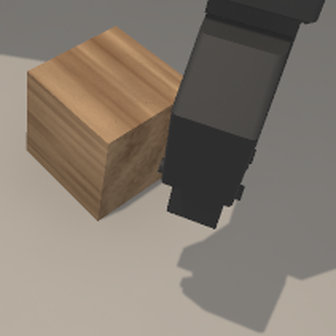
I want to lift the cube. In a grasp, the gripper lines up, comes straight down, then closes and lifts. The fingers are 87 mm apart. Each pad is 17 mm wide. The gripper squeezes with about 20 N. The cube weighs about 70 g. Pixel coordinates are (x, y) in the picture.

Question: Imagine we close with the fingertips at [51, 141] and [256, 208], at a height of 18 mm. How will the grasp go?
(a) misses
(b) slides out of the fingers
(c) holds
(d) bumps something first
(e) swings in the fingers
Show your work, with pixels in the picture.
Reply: Way in: a finger hits the cube at [50, 92].
Answer: d
